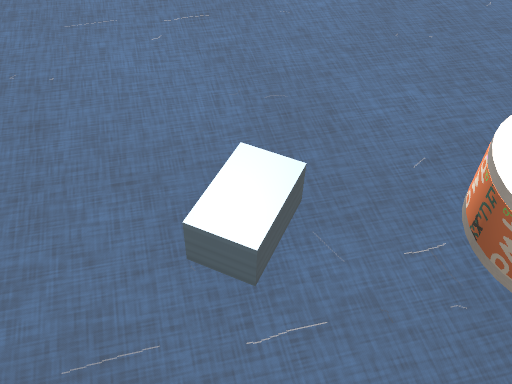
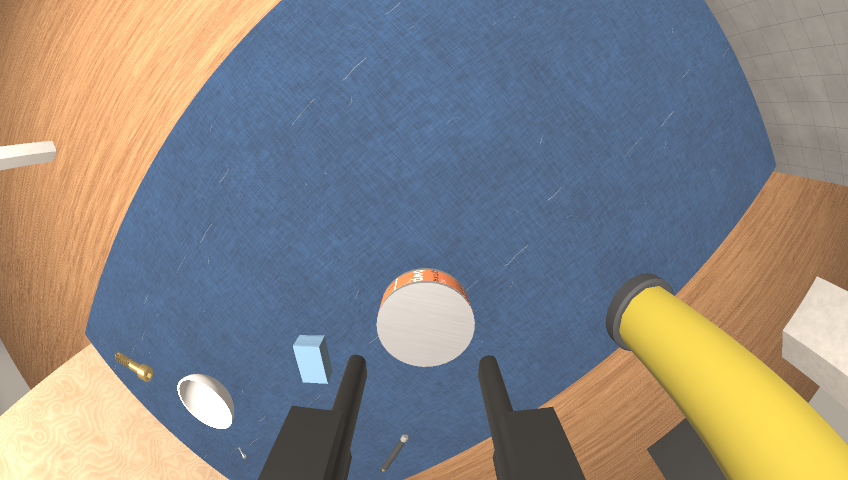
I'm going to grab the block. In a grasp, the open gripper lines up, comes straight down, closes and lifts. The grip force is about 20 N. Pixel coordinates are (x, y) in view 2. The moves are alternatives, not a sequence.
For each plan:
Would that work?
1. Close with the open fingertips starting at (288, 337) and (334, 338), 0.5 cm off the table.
Yes.
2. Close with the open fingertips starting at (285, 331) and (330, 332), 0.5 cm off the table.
No.
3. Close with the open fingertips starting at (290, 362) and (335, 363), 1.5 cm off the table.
Yes.
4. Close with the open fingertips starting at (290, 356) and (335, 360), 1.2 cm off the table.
Yes.
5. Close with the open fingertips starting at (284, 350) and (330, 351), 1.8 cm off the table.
Yes.
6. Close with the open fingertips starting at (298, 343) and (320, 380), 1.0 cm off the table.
No.
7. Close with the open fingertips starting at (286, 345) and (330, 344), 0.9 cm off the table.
Yes.
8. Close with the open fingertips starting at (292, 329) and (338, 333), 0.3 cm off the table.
No.
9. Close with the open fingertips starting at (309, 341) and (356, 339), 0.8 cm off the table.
No.
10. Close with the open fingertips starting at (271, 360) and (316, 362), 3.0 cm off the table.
No.
